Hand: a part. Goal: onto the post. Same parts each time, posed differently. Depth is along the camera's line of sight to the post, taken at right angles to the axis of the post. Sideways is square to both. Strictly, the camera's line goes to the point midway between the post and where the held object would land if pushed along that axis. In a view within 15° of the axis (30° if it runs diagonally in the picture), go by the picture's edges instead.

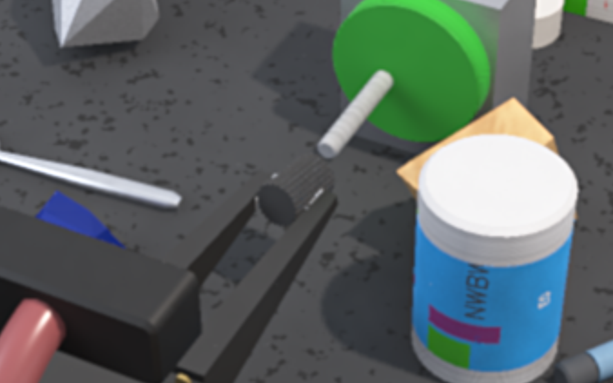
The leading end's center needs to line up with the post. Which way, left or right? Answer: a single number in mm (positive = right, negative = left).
-2.1

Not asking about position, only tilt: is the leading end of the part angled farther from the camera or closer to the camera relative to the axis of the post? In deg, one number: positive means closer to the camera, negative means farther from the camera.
-2.9
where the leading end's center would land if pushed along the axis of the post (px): (332, 153)

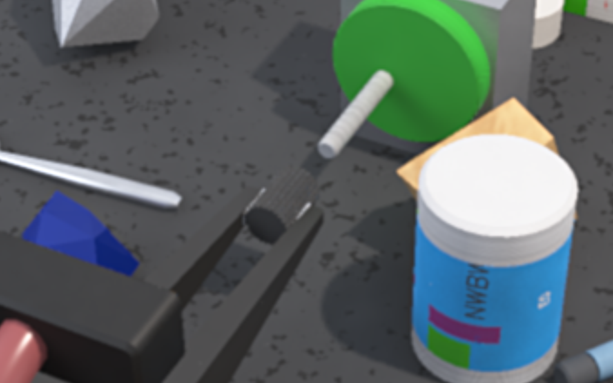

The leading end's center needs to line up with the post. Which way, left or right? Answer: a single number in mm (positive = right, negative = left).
0.0

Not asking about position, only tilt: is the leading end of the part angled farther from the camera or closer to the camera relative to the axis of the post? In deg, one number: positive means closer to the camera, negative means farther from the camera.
0.0
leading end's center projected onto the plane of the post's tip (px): (326, 150)

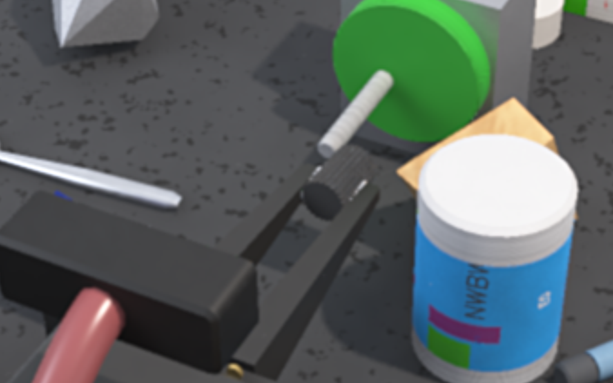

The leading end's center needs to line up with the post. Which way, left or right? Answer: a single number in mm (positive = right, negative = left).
-10.6

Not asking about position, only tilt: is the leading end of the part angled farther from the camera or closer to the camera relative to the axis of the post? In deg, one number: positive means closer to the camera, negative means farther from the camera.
-0.4
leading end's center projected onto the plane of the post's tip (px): (358, 160)
